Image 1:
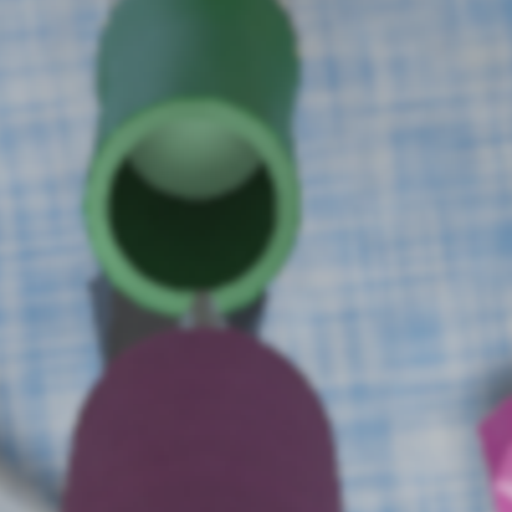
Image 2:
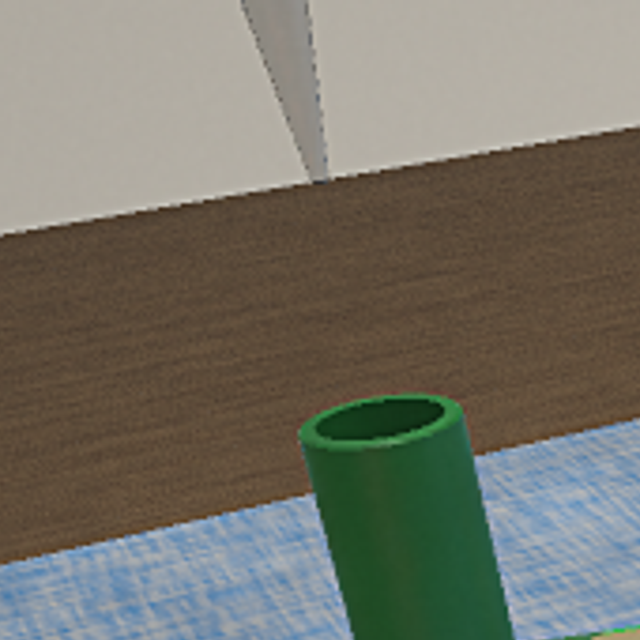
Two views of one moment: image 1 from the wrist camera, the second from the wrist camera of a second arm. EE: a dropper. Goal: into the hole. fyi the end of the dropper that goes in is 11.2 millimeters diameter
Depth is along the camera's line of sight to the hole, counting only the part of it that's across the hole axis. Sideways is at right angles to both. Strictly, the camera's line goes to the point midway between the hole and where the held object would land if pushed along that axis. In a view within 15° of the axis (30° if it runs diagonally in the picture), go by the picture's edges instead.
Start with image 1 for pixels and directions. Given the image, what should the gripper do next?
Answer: It's lined up and straight, so guide it straight in.
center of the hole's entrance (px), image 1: (192, 207)
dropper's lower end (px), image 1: (203, 305)
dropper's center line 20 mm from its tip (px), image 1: (202, 383)
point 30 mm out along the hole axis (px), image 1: (188, 302)
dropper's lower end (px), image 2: (320, 183)
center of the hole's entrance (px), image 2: (380, 419)
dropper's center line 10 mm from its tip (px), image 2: (300, 101)
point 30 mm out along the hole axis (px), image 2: (324, 193)
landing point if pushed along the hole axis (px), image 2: (378, 416)
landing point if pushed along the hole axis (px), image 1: (205, 207)
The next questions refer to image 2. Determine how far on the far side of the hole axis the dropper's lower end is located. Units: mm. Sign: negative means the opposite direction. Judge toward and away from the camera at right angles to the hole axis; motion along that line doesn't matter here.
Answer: 1.2
